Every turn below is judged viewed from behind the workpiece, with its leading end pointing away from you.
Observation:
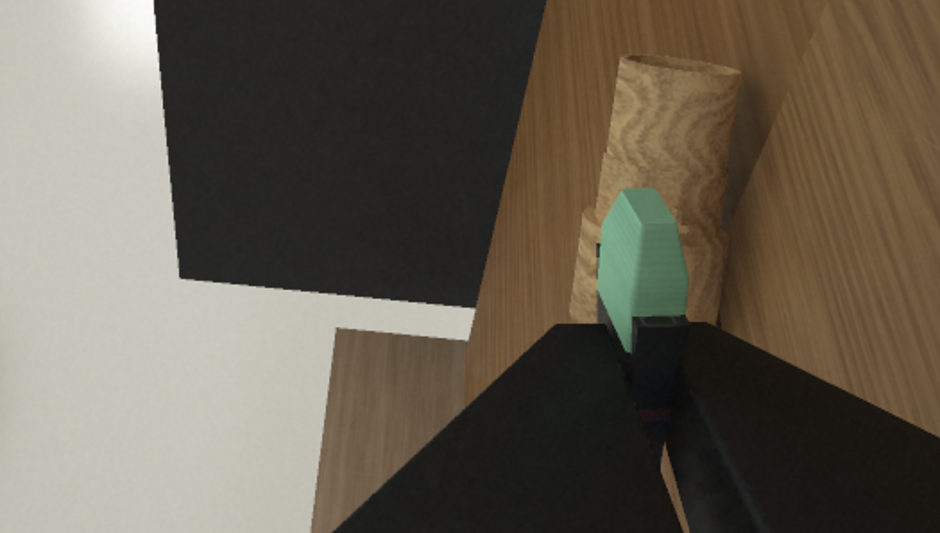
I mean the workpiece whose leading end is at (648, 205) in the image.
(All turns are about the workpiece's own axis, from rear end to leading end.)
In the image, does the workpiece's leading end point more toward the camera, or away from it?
toward
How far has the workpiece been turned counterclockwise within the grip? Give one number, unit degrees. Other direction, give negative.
-5.1
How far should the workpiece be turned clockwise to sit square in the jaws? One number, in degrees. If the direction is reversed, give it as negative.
-5.1
